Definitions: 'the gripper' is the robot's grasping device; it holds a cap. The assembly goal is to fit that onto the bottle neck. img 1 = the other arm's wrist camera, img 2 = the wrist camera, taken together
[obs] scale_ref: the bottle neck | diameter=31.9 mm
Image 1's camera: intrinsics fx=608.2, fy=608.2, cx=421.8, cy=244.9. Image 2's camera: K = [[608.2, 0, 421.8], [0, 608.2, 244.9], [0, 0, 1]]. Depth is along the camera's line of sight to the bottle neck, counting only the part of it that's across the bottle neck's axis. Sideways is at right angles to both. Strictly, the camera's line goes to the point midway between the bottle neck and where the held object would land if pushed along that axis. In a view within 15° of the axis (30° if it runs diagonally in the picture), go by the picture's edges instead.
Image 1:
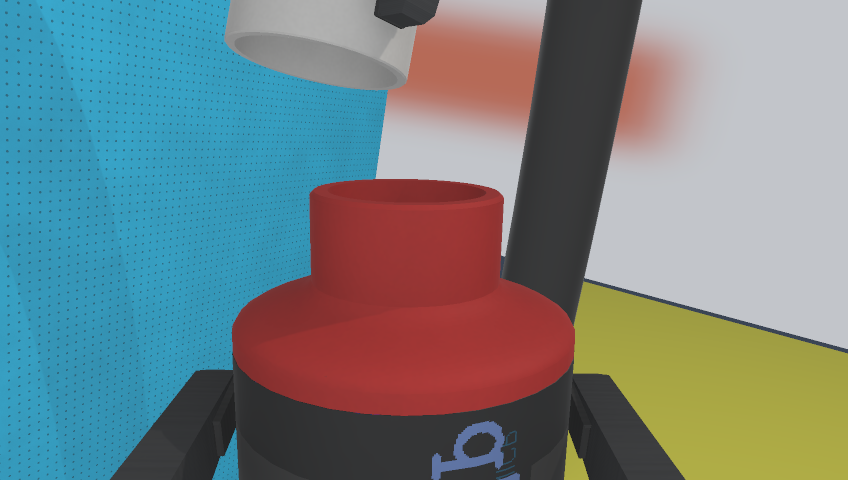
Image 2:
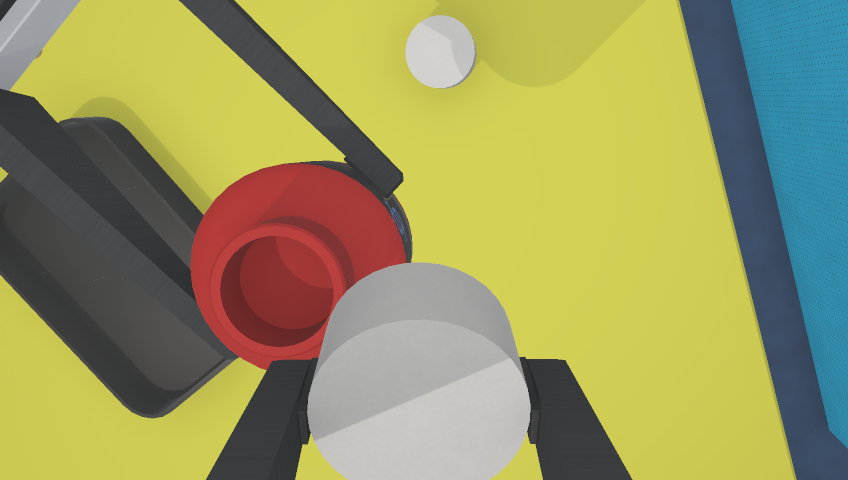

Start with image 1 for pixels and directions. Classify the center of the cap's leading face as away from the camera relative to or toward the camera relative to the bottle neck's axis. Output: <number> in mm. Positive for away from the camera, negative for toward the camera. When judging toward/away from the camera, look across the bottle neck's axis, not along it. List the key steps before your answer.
Image 1: leading end at (317, 64), bottle neck at (407, 190)
Image 2: leading end at (418, 346), bottle neck at (276, 292)
Let g be the gap along the axis, d the offset away from image 1's camera, and s the offset to the right in image 1
s ≈ -16.1 mm
In image 1 it looks 24.8 mm out along the axis: 0.99 g + 0.14 d + 0.01 s = 24.8
In image 2 it looks 26.3 mm across the axis (down is positive): 0.98 d + 0.17 s = 26.3
Solving: g = 21.0 mm, d = 29.6 mm
Final answer: 29.6

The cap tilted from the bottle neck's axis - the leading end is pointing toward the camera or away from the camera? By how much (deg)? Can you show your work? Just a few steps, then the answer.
Leading end at (317, 64)
10 mm back along its center line: (326, 15)
If it were straight, that would be at (316, 12)
The difference has a component of 1.3 px away from the camera
At about 0.76 px/mm, that's 1.3 / 0.76 = 1.7 mm
Its rear end leans asin(1.7 / 10) = 10° that way, so its leading end points toward the camera
Final answer: 10° toward

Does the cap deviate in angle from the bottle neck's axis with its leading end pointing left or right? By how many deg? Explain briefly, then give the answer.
Leading end at (317, 64)
10 mm back along its center line: (326, 15)
If it were straight, that would be at (316, 12)
The difference has a component of 9.1 px right
At about 5.08 px/mm, that's 9.1 / 5.08 = 1.8 mm
Its rear end leans asin(1.8 / 10) = 10° that way, so its leading end points left
Final answer: 10° left

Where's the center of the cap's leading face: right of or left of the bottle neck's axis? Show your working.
Leading end at (317, 64), bottle neck at (407, 190)
Gap along the axis ≈ 21.2 mm
Pushed straight on, it lands at (319, 169)
Its miss has a component of 86.4 px left
Scale that way ≈ 5.37 px/mm
Offset = 86.4 / 5.37 = 16.1 mm
Final answer: Left
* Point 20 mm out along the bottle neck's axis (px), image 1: (409, 64)
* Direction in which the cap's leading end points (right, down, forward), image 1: [-0.18, 0.98, 0.03]
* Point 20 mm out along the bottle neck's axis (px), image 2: (250, 315)
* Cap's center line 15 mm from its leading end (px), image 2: (418, 393)
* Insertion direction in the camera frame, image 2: [0.02, -0.15, 0.99]
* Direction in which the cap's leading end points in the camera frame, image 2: [-0.01, -0.40, 0.92]
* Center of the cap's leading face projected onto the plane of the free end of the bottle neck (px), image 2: (421, 316)
